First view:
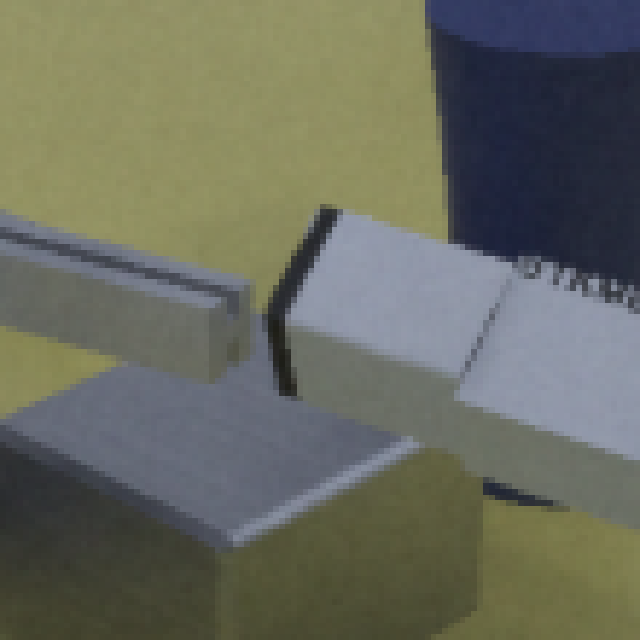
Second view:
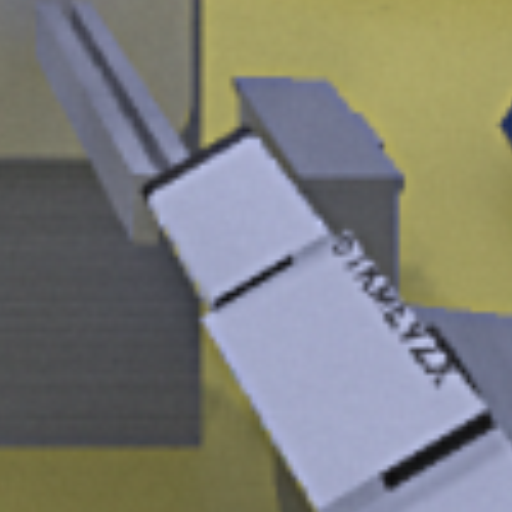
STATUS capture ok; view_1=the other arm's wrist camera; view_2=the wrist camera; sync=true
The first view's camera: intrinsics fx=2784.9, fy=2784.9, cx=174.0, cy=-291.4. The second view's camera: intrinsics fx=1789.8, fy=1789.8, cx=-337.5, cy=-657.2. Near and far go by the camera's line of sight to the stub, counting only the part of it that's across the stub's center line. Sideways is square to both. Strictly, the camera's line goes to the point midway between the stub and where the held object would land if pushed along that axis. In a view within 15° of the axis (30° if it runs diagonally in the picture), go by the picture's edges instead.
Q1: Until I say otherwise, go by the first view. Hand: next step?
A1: Tilt the gripped cover's rear end 3° up in the image and 8° towards the camera, pivoting on its leading end. Twist it 30° clockwise, as seen from its rear end. Shift the gripped cover 4.1 mm down in the image and 2.0 mm towards the camera. Then push it straight on.

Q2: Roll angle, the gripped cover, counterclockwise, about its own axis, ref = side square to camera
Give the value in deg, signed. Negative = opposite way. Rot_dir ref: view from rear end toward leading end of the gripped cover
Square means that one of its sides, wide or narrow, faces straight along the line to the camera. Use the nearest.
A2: -31
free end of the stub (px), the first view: [231, 332]
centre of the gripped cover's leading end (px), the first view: [299, 298]
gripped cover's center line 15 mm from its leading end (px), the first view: [463, 352]
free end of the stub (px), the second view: [167, 208]
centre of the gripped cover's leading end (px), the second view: [218, 202]
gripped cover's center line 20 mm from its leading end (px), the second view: [313, 339]
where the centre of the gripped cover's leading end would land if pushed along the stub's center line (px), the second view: [205, 181]
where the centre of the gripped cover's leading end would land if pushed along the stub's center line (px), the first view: [254, 287]

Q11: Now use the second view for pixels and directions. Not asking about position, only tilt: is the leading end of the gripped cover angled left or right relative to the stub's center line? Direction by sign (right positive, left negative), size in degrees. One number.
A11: -1

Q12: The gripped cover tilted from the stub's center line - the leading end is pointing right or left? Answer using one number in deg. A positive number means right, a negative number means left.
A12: -1
